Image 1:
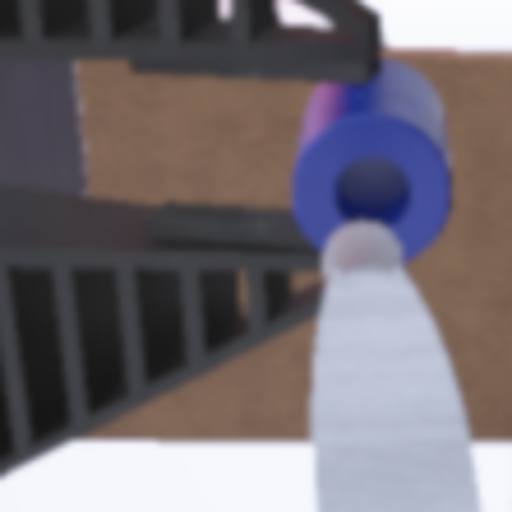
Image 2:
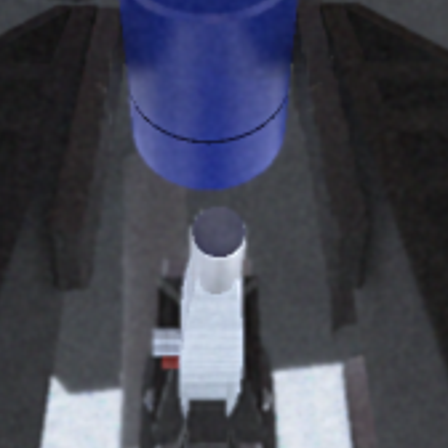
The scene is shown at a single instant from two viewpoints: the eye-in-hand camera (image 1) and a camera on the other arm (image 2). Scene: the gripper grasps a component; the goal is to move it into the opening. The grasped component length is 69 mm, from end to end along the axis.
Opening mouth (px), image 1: [372, 194]
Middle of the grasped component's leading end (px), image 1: [362, 258]
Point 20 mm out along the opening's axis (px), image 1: [369, 270]
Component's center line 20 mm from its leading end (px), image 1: [375, 367]
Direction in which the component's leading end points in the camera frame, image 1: [-0.08, -0.45, 0.89]
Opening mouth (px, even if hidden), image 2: [208, 124]
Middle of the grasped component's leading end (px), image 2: [218, 231]
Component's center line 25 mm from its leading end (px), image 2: [212, 314]
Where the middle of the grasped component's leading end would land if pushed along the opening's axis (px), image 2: [219, 128]
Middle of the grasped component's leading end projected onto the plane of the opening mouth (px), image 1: [366, 183]
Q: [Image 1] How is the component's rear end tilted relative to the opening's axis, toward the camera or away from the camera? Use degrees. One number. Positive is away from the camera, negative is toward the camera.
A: 1.3
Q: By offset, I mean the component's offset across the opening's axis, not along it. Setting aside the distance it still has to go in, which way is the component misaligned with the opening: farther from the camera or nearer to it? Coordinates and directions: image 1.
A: Nearer
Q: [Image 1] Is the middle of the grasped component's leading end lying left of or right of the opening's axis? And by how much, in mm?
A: 1 mm left
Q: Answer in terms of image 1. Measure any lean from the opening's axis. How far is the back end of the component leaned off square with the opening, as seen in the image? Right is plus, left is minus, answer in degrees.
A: 3.7°
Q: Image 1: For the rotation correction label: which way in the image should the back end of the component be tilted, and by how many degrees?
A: Left, 3.7°
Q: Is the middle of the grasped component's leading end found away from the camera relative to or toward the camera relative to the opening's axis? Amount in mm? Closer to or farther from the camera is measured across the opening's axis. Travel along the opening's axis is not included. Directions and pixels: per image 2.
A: 0 mm
